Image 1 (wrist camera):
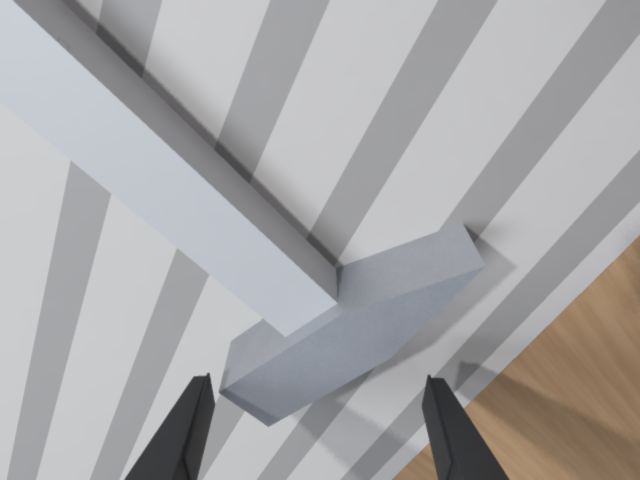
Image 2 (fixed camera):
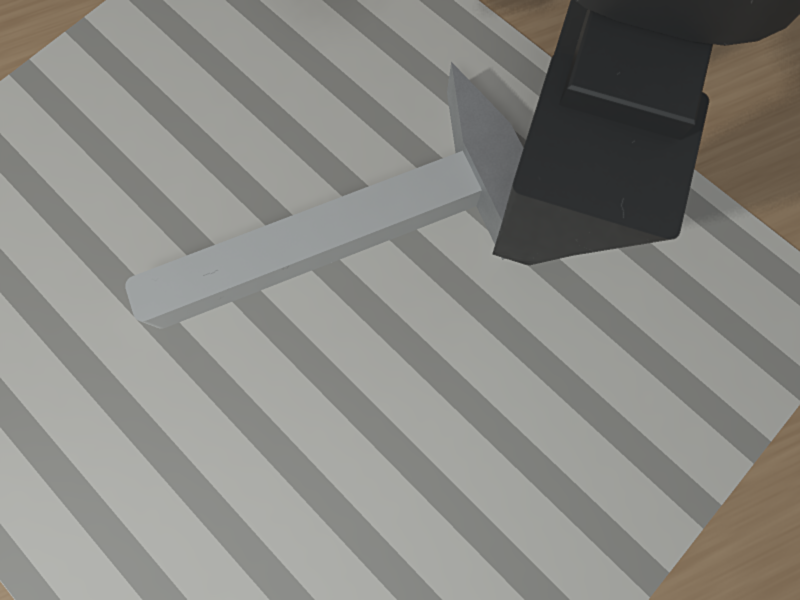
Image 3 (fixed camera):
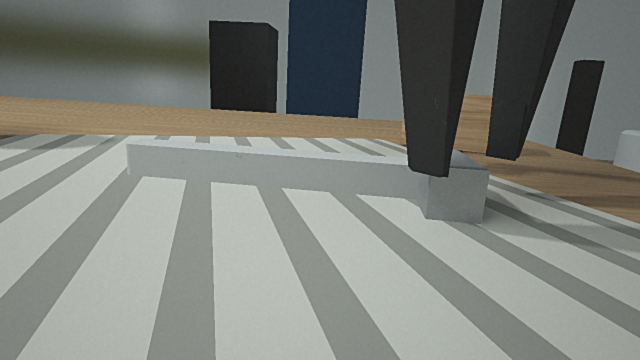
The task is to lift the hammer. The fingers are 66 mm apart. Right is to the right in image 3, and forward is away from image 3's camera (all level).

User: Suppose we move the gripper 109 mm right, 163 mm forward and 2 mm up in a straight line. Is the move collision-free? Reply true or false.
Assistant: false
